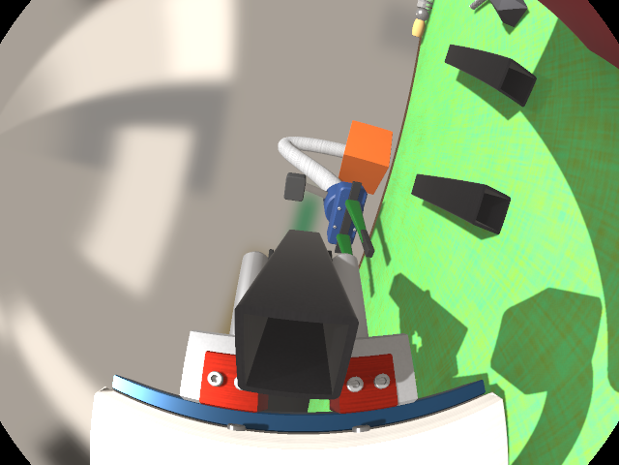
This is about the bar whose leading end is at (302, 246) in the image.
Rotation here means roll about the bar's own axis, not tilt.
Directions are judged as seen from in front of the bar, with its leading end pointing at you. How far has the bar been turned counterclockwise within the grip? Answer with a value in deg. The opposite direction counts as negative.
+5
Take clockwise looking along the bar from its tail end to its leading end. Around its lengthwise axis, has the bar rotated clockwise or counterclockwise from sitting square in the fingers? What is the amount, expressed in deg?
clockwise, 5°
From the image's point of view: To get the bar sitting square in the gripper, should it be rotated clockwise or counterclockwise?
counterclockwise
